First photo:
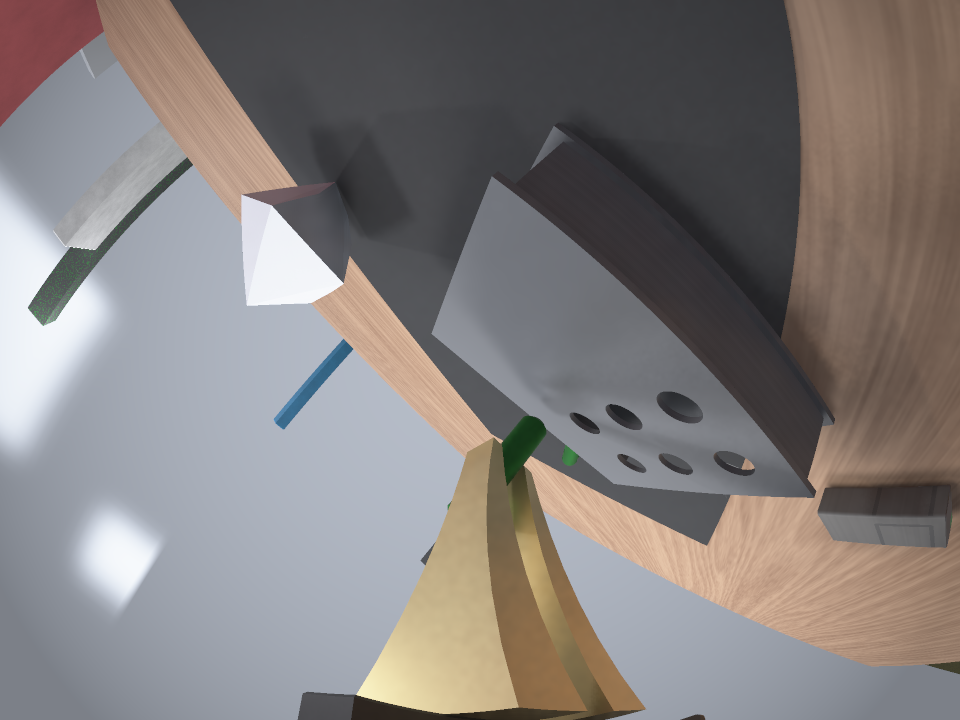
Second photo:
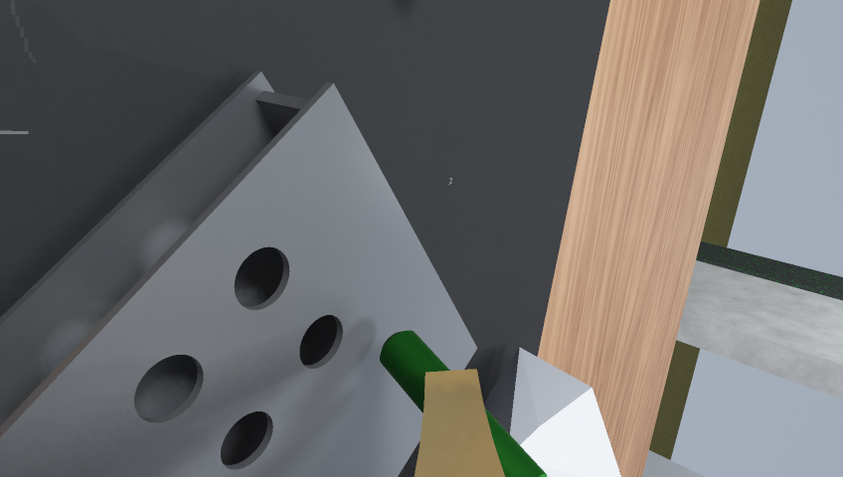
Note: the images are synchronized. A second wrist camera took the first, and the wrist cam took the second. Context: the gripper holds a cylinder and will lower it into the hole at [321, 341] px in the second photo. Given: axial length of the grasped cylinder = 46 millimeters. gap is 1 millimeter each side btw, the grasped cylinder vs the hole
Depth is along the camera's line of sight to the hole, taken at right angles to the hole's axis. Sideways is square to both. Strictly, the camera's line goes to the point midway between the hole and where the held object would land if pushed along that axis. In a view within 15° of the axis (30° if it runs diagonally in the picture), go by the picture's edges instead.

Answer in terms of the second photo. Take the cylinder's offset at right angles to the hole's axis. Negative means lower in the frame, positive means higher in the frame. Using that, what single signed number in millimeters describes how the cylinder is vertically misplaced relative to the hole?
+7 mm
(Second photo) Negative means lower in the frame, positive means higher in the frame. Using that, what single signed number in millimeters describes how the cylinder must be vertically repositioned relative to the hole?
-7 mm
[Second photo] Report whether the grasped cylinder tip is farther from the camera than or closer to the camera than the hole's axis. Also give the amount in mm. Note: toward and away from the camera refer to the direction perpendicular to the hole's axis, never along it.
Farther, 14 mm
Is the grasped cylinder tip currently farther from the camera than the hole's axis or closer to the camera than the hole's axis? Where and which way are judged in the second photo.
Farther
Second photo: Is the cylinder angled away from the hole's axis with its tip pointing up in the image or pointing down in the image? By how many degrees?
Up, 19°
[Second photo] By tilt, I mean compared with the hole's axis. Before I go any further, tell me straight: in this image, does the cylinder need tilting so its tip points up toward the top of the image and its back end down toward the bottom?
No
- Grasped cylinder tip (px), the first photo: (536, 423)
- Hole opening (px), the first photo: (584, 423)
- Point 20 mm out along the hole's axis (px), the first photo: (552, 470)
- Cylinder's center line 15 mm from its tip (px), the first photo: (513, 452)
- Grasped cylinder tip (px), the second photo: (394, 343)
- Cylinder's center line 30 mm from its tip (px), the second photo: (479, 439)
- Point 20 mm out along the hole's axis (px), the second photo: (389, 378)
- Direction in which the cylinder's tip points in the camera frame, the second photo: [-0.60, -0.55, 0.58]
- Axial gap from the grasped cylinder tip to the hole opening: 8 mm
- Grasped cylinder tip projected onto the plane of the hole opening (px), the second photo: (369, 330)
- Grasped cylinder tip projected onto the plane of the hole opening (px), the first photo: (548, 406)
